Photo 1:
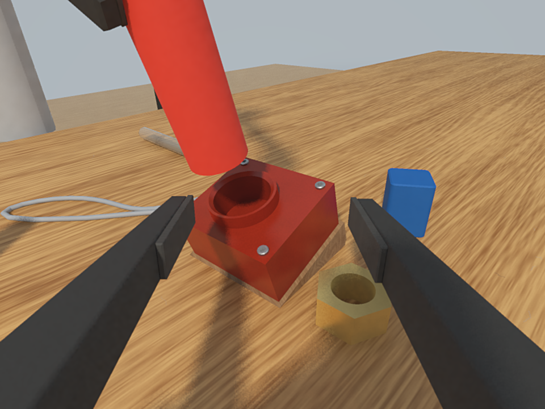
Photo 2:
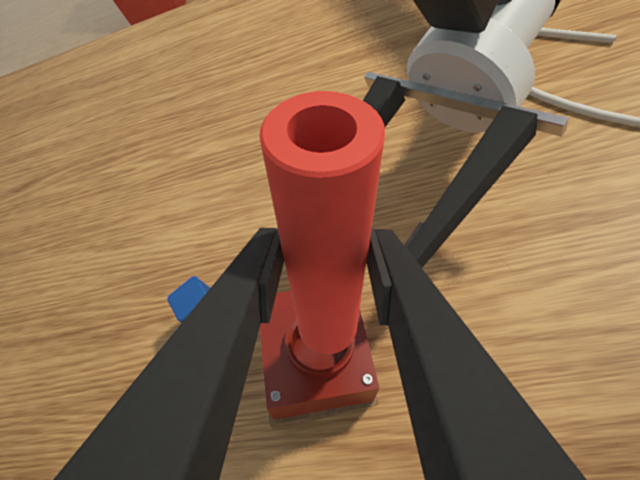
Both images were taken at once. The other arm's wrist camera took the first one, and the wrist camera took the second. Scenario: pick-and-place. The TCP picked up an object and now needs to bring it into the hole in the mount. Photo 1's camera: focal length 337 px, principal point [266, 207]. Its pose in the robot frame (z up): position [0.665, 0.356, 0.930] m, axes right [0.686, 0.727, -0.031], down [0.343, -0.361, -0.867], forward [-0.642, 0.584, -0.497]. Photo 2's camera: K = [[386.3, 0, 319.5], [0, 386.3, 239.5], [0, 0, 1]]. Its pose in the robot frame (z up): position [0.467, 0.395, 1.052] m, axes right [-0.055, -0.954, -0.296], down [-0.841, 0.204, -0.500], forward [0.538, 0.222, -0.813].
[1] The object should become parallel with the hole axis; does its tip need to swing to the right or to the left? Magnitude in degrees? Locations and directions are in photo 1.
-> Right, 0.3 degrees
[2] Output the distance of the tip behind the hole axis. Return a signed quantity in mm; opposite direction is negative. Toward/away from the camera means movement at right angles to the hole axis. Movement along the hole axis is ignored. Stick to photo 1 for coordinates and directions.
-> 0
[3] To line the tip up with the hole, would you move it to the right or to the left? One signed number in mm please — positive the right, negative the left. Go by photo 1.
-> 4
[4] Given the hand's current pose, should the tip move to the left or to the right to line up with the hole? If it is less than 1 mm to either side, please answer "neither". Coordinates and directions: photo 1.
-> Right
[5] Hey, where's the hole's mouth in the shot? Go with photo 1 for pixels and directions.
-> [240, 192]
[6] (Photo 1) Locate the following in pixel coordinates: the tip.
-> [218, 156]
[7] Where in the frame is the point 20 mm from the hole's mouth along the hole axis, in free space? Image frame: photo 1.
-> [230, 162]
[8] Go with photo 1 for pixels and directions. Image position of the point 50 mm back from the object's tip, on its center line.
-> [178, 50]
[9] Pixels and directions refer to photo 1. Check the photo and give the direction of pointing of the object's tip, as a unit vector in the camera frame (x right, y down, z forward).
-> [0.22, 0.73, 0.65]
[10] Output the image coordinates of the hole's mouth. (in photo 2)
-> [319, 339]
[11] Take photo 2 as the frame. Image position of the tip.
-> [327, 325]
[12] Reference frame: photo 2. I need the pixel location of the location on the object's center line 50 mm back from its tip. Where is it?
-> [326, 278]
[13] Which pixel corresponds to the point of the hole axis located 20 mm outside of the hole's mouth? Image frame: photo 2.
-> [319, 325]
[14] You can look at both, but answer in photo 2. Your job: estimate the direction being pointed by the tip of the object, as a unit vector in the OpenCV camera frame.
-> [0.03, 0.55, 0.83]
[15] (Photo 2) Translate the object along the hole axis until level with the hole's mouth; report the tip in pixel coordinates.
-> [327, 342]
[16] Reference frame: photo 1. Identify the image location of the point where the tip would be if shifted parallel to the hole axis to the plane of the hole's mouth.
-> [233, 195]
